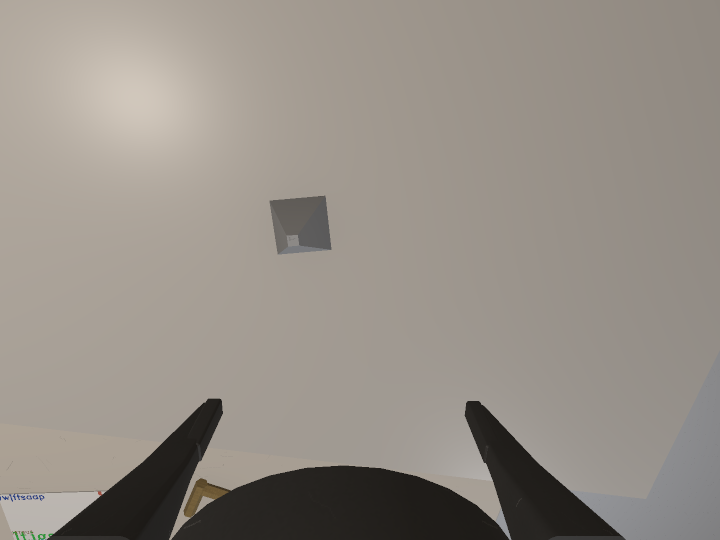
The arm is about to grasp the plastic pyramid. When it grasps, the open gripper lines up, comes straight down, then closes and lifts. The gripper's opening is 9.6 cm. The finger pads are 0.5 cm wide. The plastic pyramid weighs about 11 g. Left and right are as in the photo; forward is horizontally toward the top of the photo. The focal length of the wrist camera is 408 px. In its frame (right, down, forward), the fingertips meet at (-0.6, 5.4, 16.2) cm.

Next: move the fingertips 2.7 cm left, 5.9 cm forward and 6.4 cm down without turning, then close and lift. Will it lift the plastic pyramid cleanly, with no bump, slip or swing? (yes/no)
yes
